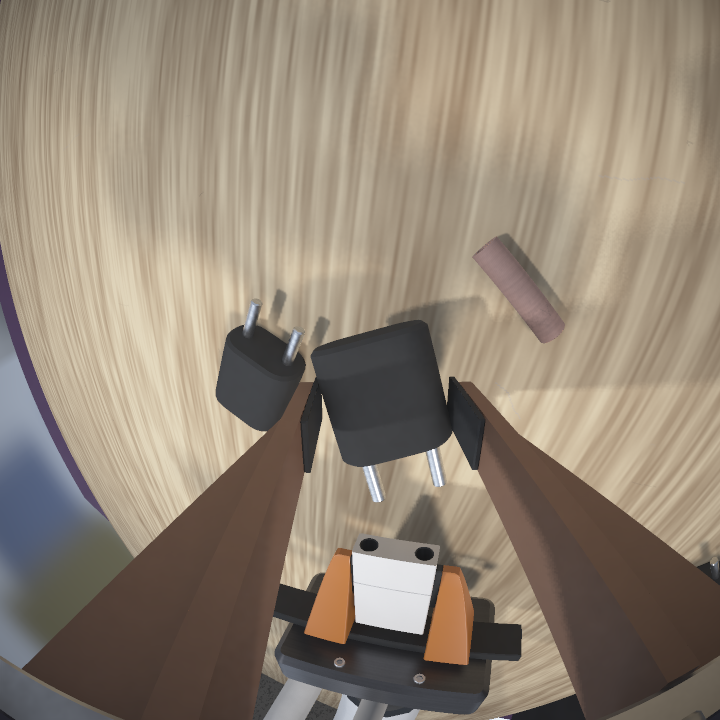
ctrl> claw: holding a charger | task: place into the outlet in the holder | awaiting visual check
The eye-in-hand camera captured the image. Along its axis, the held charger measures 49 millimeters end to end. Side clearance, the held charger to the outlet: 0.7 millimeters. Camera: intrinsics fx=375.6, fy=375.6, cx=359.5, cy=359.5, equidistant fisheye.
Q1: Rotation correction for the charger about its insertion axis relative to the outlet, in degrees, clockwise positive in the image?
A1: +16
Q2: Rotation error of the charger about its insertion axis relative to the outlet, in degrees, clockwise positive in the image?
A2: -16
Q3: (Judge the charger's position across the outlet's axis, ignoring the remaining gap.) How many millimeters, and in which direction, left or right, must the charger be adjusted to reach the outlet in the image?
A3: 3 mm, left
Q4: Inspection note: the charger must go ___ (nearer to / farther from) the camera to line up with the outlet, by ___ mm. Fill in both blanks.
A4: Nearer to, 2 mm
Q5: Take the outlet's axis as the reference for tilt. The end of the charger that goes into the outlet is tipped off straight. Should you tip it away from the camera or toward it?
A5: away
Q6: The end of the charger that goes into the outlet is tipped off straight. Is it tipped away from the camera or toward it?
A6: toward
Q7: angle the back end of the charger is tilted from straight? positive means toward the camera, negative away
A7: -8°
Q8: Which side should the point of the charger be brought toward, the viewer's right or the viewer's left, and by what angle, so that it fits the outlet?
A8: The viewer's left, 16°
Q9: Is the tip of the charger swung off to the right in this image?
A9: Yes.
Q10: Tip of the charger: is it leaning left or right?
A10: Right.
